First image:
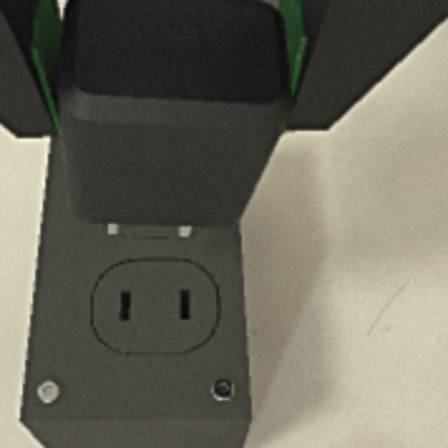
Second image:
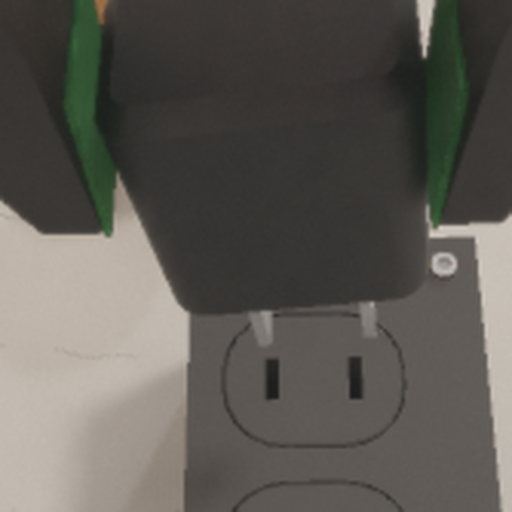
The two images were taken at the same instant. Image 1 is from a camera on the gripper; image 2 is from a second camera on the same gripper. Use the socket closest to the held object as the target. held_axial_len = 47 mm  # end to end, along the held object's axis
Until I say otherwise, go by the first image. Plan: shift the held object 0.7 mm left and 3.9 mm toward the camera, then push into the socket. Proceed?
No. Swing the held object's tail end 7 degrees left and 7 degrees away from the camera, pivoting on its lower end. Then make that move, and guide it straight in.
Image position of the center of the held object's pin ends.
(148, 219)
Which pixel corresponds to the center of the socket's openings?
(155, 304)
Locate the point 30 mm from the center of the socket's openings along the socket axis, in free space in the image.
(146, 236)
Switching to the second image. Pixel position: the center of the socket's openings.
(313, 378)
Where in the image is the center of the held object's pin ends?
(317, 320)
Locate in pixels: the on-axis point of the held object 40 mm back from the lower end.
(265, 86)
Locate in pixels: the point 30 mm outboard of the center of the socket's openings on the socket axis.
(318, 288)
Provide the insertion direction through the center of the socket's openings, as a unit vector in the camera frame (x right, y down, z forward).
[0.02, 0.38, 0.93]
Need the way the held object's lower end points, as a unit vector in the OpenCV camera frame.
[0.15, 0.46, 0.87]
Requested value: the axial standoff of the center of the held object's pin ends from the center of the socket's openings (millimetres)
29.0 mm
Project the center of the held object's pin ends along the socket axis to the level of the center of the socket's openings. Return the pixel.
(312, 402)
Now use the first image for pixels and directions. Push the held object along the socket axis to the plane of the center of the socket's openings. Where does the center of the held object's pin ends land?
(156, 288)
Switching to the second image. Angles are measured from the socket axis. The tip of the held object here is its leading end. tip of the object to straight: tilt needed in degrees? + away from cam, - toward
+5°
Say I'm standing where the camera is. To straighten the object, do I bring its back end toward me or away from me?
Toward
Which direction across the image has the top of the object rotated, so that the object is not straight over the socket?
Left
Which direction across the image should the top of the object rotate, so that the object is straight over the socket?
Right
